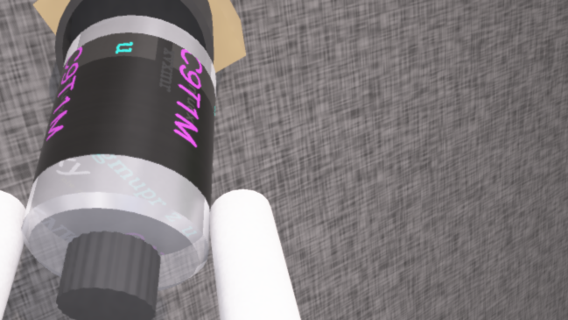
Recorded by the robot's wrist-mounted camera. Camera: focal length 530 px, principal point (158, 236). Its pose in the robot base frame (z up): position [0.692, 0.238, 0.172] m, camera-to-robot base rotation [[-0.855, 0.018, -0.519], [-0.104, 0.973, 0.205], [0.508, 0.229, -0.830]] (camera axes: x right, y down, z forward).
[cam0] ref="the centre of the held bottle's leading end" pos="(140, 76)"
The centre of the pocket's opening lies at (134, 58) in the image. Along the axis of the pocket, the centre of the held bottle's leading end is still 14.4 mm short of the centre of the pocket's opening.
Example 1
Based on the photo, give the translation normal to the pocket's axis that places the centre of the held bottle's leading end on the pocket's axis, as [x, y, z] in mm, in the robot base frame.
[2.3, 1.2, -2.2]
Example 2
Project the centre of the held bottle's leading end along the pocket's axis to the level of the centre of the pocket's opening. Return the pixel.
(145, 55)
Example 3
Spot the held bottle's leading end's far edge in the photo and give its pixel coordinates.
(128, 121)
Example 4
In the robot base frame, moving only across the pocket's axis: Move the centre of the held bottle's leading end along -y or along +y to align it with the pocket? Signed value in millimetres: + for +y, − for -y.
1
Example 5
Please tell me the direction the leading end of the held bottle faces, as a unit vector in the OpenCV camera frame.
[0.09, -0.85, 0.52]
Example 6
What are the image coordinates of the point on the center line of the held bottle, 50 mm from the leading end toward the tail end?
(116, 241)
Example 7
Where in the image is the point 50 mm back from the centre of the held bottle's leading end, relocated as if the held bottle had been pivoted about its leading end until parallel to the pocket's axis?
(116, 187)
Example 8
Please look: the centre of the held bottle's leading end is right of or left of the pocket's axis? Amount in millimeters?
right, 3 mm
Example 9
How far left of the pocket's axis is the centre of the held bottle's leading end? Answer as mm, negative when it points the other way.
-3
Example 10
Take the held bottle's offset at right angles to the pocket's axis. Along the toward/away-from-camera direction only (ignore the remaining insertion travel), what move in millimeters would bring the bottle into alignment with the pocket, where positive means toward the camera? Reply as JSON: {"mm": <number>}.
{"mm": -2}
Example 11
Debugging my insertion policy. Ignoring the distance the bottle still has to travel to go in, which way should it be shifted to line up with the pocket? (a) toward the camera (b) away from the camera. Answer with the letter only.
b
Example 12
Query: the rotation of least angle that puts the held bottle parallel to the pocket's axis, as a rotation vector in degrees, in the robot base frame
[15, 0, -10]
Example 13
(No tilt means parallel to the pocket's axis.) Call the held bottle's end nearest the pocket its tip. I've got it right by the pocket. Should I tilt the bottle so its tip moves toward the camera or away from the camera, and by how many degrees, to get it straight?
Tip away from the camera, 18°
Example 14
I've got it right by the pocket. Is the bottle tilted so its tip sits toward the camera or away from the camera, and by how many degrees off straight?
Tip toward the camera, 18°
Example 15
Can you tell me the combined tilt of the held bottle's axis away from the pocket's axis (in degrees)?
18°
